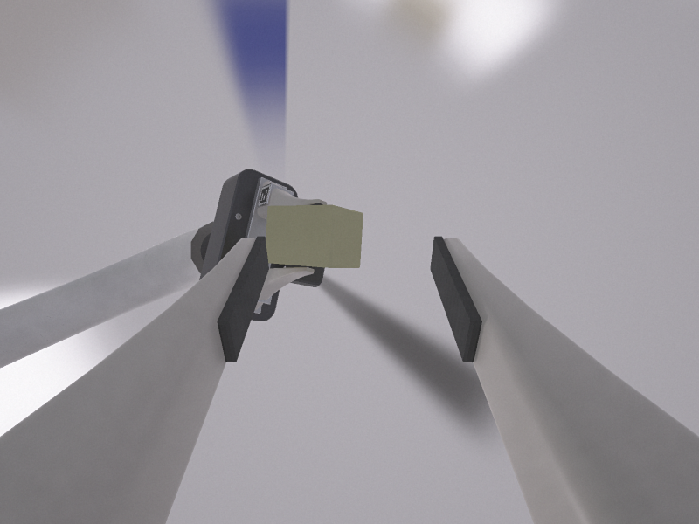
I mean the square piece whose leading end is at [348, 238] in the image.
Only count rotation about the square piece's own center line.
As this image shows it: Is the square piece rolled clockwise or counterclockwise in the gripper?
Counterclockwise
